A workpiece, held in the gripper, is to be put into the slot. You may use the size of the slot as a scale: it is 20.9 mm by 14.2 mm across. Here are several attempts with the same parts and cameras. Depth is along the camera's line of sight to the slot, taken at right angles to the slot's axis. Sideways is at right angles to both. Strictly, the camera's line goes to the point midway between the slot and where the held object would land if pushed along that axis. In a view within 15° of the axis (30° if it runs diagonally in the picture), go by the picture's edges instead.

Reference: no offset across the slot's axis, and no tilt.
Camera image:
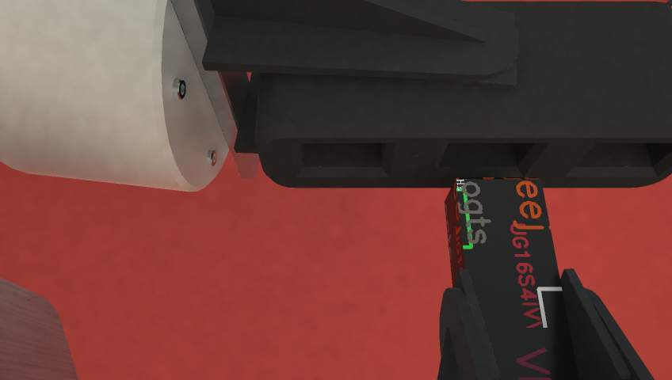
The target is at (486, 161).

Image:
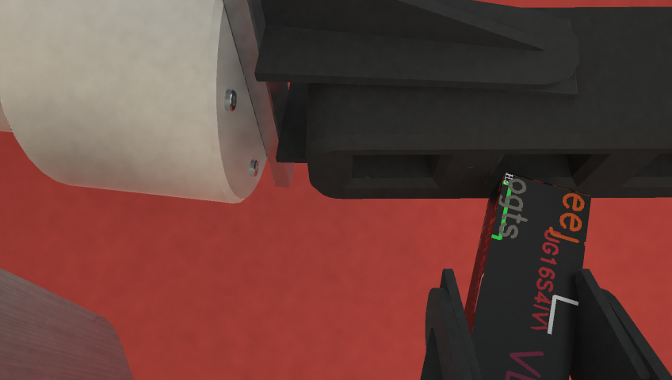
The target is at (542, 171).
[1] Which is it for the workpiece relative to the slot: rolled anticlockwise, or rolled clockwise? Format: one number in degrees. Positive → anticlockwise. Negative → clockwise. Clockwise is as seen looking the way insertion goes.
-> -1
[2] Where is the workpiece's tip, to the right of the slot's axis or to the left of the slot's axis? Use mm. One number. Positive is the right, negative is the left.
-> -1.9
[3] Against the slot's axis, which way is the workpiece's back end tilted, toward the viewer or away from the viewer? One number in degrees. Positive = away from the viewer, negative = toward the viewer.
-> -8
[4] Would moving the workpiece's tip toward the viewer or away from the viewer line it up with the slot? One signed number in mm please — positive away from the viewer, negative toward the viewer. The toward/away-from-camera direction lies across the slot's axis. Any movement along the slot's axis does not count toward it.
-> -1.3
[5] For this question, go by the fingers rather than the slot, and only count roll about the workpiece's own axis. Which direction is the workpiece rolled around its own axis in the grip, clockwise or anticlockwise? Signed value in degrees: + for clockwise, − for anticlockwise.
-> 0
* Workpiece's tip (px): (537, 193)
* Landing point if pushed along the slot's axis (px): (534, 175)

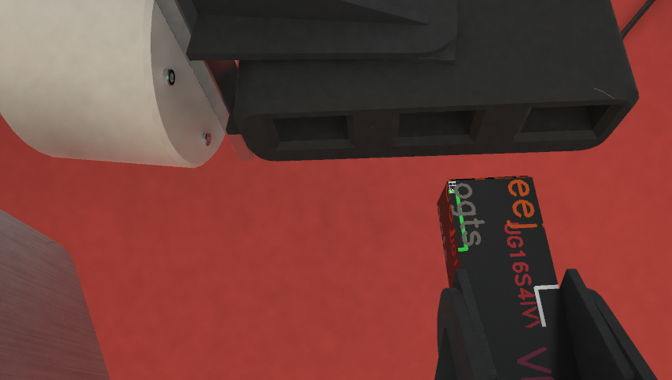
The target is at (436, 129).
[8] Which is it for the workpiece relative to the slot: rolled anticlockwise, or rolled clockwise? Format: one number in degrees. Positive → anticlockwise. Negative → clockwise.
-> -4
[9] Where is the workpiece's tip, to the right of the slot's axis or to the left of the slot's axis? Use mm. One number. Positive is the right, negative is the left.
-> 9.9
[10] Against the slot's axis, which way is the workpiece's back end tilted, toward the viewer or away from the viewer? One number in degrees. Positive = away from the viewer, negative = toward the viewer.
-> 1
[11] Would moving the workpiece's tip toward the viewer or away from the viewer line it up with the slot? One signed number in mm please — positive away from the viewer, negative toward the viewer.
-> 9.6
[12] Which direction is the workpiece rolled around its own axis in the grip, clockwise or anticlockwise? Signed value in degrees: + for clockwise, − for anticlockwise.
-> 0
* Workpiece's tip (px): (481, 187)
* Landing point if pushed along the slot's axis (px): (470, 105)

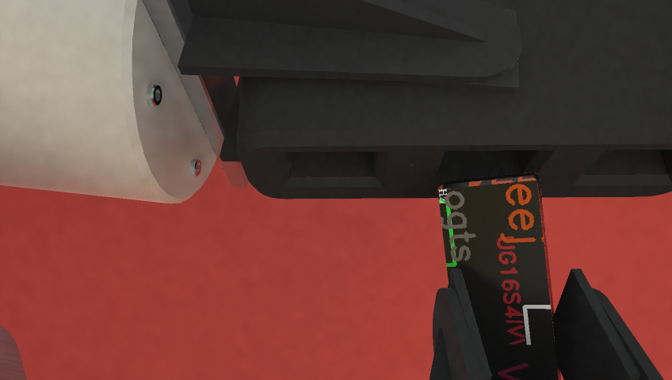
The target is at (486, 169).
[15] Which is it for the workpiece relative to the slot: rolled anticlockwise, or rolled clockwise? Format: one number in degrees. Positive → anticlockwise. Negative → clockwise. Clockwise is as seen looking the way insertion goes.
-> 25
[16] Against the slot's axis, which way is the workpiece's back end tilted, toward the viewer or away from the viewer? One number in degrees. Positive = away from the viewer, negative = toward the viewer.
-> 29
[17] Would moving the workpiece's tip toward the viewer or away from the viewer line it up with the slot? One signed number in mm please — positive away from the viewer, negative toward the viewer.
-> 5.9
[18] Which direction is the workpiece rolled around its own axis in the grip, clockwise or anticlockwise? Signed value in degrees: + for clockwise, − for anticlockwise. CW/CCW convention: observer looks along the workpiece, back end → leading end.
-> -24
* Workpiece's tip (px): (488, 178)
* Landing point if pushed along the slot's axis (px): (486, 158)

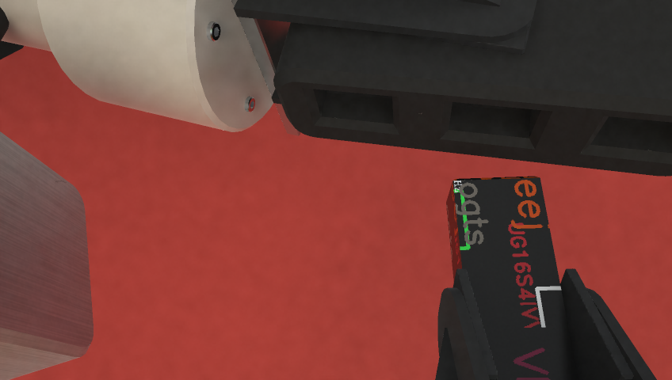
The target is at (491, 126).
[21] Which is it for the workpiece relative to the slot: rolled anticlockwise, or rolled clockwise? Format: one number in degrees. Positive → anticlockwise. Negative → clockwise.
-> -3
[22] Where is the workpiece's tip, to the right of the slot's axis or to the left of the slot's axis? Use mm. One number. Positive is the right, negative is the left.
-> 1.0
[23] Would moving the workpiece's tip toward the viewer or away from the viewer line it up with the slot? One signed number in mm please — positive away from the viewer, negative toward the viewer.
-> -2.5
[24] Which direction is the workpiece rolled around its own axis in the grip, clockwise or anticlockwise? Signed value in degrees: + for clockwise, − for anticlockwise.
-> -5
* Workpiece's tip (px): (490, 187)
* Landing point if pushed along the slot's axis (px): (495, 131)

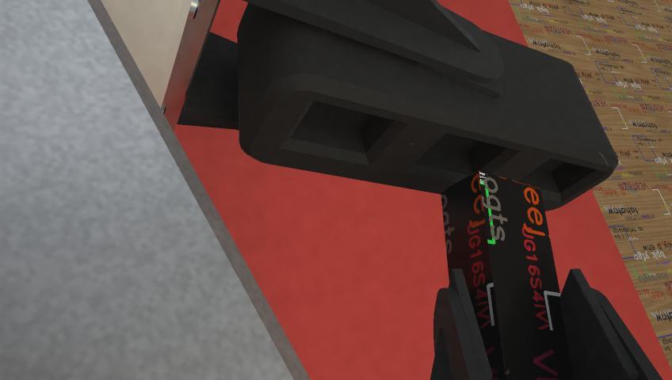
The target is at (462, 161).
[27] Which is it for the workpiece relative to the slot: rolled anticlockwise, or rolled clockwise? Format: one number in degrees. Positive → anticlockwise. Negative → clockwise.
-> -1
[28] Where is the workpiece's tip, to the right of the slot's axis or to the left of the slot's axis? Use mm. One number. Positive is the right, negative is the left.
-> 4.6
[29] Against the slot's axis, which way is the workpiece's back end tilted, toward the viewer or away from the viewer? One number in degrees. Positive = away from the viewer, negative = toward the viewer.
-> 3
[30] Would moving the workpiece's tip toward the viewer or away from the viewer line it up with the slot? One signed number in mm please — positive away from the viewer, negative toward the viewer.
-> 3.9
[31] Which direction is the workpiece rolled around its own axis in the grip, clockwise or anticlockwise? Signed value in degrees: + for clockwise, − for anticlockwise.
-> 28
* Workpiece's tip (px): (489, 187)
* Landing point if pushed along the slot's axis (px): (477, 149)

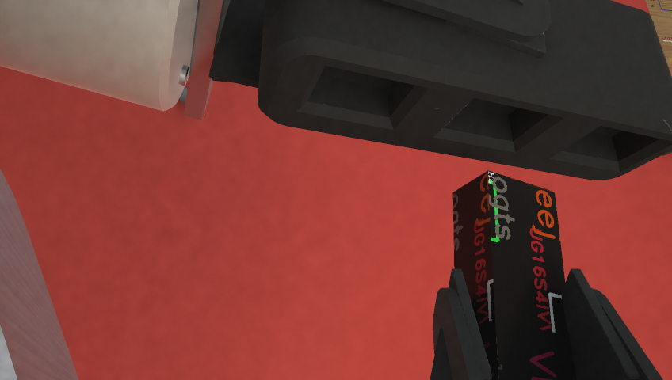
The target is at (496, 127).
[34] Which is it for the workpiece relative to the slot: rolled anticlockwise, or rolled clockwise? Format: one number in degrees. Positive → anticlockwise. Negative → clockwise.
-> -5
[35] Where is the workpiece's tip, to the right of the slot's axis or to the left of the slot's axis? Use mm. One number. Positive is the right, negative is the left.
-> -0.8
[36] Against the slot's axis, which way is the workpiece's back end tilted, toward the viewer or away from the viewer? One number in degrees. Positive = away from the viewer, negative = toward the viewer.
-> -3
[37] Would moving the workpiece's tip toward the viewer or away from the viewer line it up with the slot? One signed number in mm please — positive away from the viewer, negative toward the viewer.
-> -6.6
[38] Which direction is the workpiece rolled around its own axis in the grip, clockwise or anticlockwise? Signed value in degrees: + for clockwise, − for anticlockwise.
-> 24
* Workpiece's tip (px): (502, 189)
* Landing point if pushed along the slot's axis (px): (495, 141)

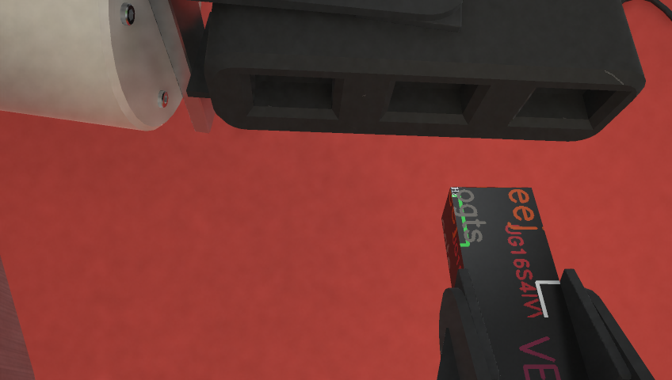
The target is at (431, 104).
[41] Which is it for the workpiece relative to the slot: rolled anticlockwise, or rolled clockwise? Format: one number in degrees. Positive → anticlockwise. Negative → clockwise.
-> 4
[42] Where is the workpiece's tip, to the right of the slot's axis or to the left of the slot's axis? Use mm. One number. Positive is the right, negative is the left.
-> 10.2
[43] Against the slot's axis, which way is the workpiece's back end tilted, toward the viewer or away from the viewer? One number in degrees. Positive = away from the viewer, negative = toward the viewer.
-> -13
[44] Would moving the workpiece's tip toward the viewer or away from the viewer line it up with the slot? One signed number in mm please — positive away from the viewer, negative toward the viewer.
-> -12.4
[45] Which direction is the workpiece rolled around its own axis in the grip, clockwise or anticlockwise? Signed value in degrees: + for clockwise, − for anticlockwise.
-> 0
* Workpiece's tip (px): (484, 200)
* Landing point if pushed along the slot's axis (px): (473, 123)
